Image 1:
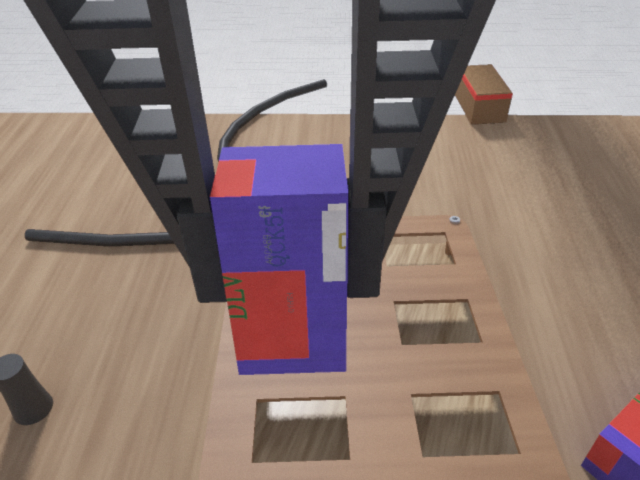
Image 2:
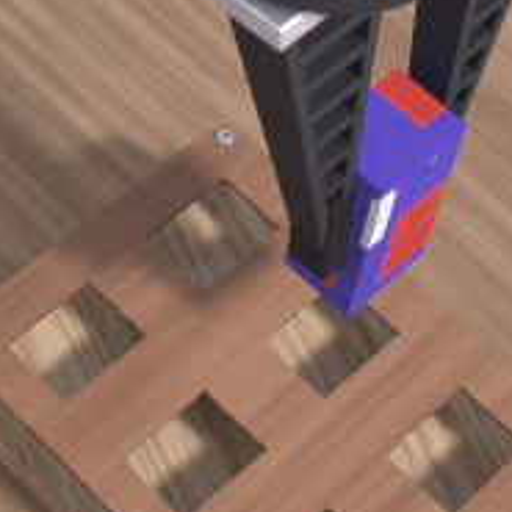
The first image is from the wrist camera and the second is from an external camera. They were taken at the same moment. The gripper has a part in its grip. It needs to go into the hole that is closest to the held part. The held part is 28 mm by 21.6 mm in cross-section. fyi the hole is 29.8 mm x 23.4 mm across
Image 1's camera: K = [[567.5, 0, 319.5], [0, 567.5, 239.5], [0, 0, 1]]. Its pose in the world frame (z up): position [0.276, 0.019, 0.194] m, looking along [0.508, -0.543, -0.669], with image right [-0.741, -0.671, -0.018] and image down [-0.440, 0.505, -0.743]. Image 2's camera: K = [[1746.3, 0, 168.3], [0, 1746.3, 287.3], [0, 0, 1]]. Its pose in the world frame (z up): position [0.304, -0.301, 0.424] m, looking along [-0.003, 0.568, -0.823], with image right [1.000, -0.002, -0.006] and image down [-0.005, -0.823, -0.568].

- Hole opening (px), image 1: [301, 427]
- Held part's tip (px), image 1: [293, 342]
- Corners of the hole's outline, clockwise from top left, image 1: [256, 398], [345, 396], [350, 459], [251, 463]
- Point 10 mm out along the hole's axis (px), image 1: [299, 408]
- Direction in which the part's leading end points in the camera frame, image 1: [0.02, 0.80, 0.60]
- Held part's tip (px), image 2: [353, 257]
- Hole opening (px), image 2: [331, 337]
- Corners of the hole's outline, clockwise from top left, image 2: [261, 341], [337, 278], [400, 333], [324, 399]
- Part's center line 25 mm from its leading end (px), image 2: [369, 202]
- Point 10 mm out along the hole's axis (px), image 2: [336, 318]
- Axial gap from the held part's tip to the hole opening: 39.5 mm
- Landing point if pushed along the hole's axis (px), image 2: [332, 335]
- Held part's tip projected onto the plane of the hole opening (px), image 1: [299, 428]
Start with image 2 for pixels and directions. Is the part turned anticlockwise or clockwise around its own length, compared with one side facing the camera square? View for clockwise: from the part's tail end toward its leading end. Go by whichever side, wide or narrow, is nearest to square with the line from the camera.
Clockwise
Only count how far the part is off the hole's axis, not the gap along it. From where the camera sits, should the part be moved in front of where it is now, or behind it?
in front
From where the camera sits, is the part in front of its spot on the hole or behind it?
behind
